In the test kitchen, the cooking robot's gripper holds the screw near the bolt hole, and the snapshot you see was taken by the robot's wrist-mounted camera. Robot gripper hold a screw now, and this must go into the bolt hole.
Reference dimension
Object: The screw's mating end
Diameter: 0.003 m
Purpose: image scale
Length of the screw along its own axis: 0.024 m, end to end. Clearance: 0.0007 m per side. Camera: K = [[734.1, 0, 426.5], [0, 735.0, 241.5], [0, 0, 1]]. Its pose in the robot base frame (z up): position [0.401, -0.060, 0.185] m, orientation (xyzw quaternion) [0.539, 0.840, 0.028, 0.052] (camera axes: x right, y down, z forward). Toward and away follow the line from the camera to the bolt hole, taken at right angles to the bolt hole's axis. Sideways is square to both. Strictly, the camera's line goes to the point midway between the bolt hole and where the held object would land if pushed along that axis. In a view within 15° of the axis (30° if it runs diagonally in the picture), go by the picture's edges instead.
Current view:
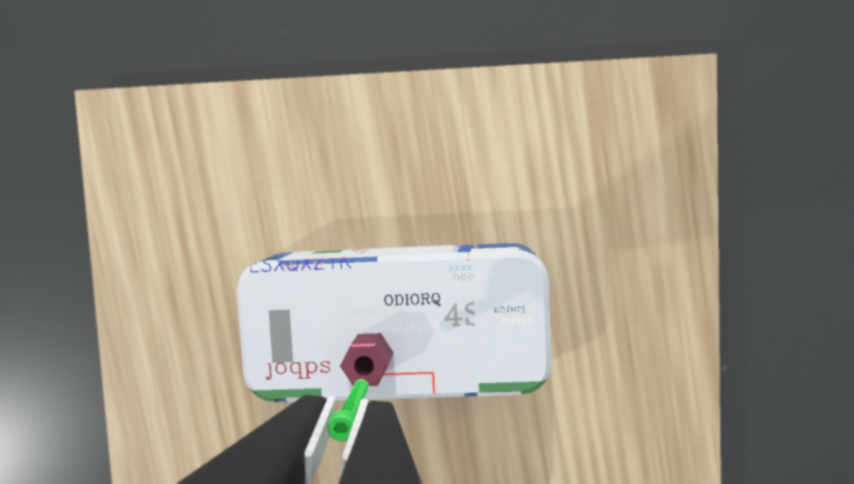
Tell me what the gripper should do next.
Shift the screw 1.5 mm left and 1.7 mm towards the camera. Then slide it straight in.
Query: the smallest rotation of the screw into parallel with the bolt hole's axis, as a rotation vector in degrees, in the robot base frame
[0, 0, 0]
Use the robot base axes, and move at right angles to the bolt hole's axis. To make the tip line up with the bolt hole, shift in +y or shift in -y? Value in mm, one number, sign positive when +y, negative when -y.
-1.4
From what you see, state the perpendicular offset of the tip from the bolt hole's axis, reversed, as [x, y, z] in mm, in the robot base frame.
[-1.8, -1.4, 0.0]
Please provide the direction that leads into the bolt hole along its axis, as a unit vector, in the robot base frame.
[0.00, 0.00, -1.00]
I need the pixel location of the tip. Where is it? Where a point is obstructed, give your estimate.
(361, 386)
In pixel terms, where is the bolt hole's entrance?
(363, 365)
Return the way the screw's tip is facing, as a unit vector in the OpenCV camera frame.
[0.06, -0.10, 0.99]
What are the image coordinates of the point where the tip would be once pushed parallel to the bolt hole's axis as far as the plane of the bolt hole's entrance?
(366, 376)
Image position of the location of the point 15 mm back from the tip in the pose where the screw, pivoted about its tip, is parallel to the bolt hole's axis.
(349, 411)
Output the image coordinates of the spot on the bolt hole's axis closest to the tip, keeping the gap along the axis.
(358, 375)
